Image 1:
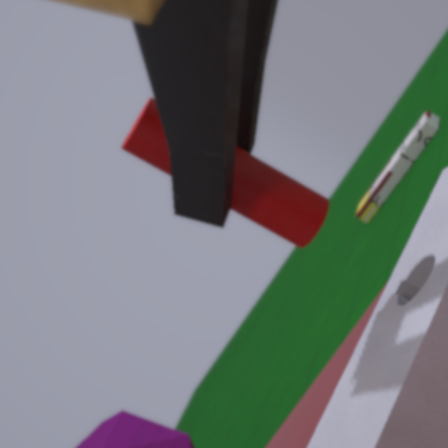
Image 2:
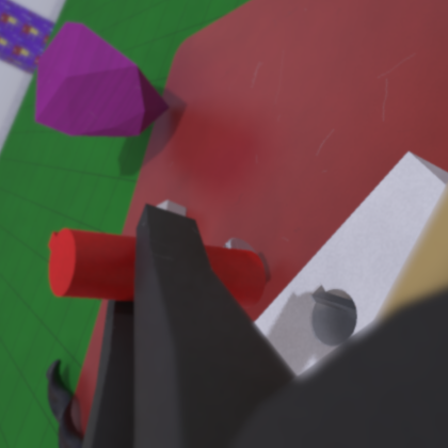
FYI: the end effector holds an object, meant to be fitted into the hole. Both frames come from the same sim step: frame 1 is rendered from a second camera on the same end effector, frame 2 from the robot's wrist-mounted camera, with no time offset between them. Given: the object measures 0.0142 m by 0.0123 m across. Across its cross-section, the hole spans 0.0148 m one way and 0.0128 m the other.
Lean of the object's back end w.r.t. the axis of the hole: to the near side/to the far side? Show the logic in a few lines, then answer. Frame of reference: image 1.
If it were straight, the object would be seen about 81° from end-on
It's seen about 72° from end-on
Its back end leans 81 - 72 = 9° to the near side, so its tip points to the far side
=> near side

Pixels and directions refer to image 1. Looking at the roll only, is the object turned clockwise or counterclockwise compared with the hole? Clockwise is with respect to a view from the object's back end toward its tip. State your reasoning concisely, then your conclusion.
Across its tip, its midline runs from (306, 245) to (319, 201)
Matched to the hole, that would run from (304, 247) to (322, 199)
So it's rolled about 11° counterclockwise
=> counterclockwise

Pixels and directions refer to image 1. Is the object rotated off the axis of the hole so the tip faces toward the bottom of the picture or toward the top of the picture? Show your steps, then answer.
Tip at (313, 222)
30 mm back along its center line: (192, 154)
If it were straight, that would be at (198, 143)
The difference has a component of 11.9 px toward the bottom of the picture
At about 4.74 px/mm, that's 11.9 / 4.74 = 2.5 mm
Its back end leans asin(2.5 / 30) = 5° that way, so its tip points toward the top of the picture
=> up

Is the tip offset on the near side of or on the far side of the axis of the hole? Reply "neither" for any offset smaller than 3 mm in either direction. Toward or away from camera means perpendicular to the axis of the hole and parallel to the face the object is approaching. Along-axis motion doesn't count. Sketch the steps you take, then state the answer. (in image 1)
Image 1: tip at (313, 222), hole at (415, 279)
Image 2: tip at (246, 278), hole at (332, 316)
Let g be the gap along the axis, d the offset away from image 1's camera, and s the offset downward in image 1
s ≈ 2.3 mm
In image 1 it looks 24.1 mm out along the axis: 0.95 g + 0.3 d = 24.1
In image 2 it looks -2.3 mm across the axis (down is positive): -0.9 d + 0.44 s = -2.3
Solving: g = 24.2 mm, d = 3.7 mm
=> far side

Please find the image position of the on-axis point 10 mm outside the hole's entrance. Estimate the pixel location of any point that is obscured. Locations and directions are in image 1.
(376, 253)

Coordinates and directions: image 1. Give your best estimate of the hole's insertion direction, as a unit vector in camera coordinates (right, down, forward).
[0.82, 0.56, 0.05]

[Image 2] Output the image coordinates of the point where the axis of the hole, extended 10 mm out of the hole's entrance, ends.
(302, 307)

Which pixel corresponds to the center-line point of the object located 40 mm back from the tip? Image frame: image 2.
(78, 263)

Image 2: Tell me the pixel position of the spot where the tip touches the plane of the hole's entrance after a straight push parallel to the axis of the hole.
(322, 303)

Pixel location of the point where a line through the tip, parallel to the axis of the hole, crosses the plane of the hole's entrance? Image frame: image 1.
(404, 285)
